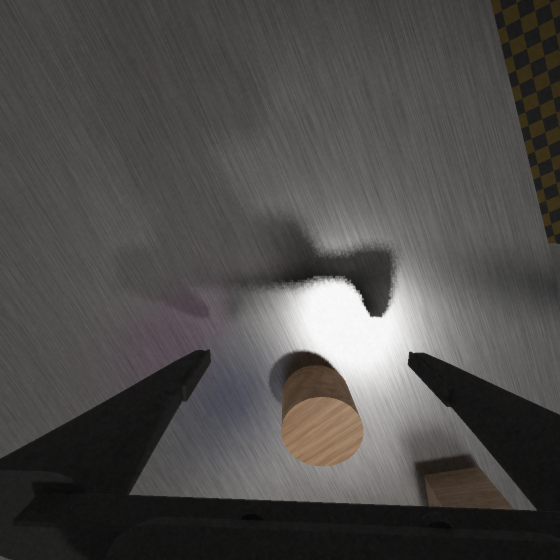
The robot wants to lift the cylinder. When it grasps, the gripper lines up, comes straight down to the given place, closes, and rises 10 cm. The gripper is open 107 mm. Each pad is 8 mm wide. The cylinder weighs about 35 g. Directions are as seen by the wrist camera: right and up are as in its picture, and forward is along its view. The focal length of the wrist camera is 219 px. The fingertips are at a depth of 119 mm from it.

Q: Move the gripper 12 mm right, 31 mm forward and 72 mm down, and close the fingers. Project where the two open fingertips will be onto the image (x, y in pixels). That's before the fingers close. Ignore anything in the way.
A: (241, 443) and (399, 448)

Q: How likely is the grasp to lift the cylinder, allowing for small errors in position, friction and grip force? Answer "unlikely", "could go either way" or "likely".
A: unlikely

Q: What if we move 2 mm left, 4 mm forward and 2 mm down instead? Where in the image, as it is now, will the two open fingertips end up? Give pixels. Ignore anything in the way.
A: (208, 357) and (399, 359)
